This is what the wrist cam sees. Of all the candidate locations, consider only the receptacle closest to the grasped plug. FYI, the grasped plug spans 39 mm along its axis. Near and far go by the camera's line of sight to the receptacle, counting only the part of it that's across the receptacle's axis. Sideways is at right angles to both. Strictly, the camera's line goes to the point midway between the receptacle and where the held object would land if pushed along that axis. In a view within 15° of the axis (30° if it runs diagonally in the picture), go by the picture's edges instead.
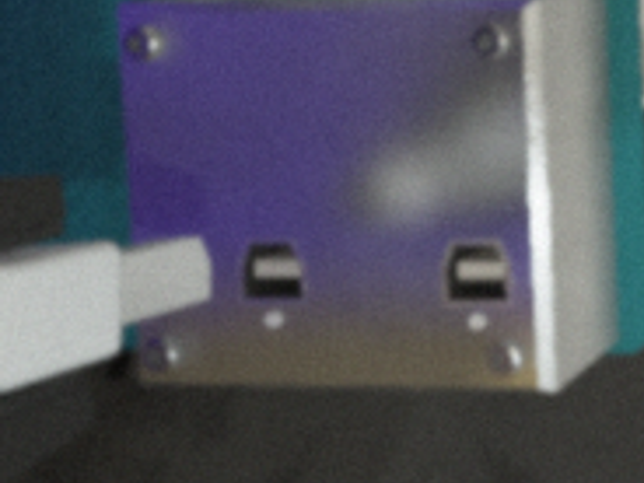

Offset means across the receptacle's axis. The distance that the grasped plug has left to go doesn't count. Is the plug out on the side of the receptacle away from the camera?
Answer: No
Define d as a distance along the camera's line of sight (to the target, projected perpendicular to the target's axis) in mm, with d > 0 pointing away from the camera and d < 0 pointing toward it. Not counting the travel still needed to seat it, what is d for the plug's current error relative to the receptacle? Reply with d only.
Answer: -4
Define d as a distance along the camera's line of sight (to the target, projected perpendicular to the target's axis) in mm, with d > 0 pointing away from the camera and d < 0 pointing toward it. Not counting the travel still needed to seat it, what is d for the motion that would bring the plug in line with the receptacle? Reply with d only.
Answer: 4
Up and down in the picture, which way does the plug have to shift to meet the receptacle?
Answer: Down
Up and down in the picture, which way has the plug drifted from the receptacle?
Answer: Up
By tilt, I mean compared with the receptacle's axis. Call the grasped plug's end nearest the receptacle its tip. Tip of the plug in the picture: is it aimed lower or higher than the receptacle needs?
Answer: lower
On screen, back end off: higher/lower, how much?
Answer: Higher, 6°
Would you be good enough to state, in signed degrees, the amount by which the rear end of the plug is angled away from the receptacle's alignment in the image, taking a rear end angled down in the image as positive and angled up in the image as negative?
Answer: -6°
